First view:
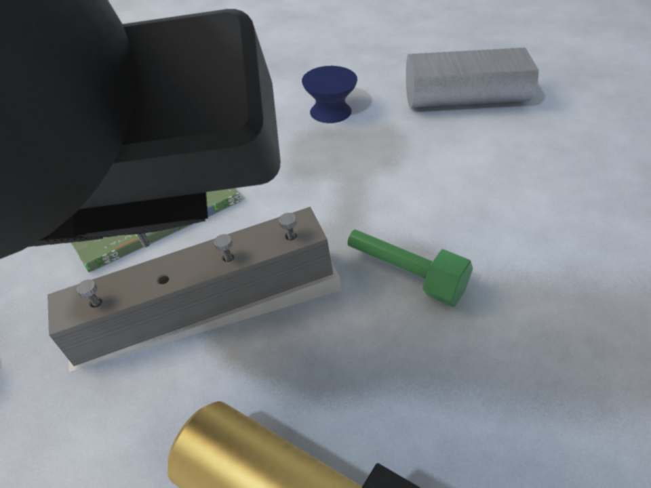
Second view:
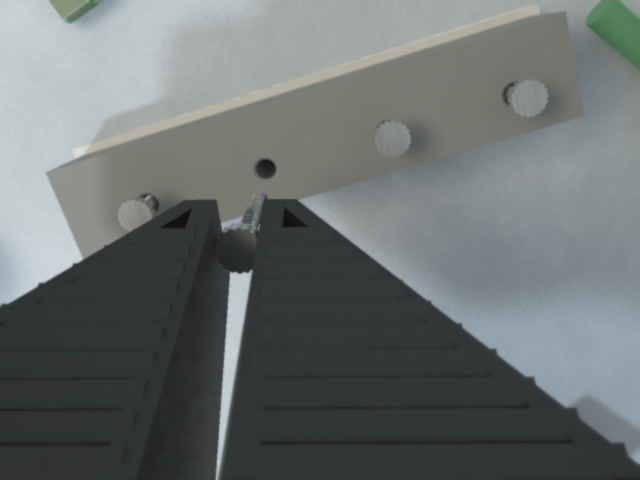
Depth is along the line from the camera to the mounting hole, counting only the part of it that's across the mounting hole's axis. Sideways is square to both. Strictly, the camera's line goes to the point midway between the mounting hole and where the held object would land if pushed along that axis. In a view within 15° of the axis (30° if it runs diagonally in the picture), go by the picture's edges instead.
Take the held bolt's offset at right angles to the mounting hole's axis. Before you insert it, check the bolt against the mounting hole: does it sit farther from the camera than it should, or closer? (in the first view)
Closer
